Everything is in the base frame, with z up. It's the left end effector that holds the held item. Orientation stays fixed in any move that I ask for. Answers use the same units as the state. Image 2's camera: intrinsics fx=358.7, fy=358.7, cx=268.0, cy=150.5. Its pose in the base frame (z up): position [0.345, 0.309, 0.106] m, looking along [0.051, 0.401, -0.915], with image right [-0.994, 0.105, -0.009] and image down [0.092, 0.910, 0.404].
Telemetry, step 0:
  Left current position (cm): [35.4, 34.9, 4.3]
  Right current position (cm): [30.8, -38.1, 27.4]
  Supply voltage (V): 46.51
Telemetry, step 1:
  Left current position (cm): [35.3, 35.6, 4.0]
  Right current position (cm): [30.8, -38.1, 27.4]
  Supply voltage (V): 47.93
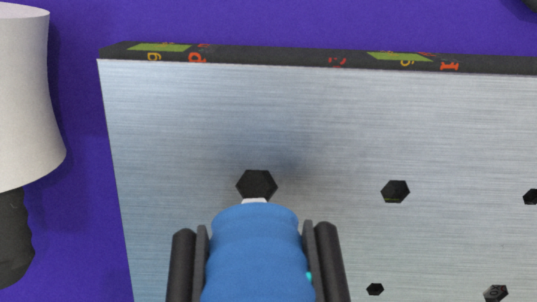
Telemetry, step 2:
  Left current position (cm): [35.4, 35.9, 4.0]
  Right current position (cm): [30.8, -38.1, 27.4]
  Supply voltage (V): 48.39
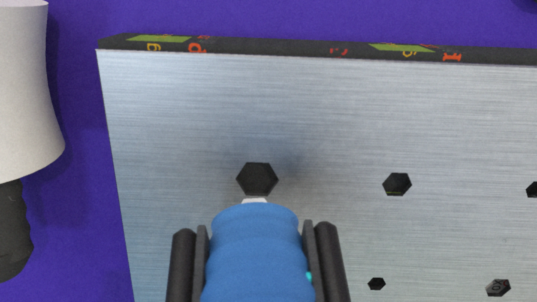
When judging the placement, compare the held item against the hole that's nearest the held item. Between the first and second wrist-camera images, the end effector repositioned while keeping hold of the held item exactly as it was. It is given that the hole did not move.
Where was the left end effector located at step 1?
[35.3, 35.6, 4.0]
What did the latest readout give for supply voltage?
48.39 V
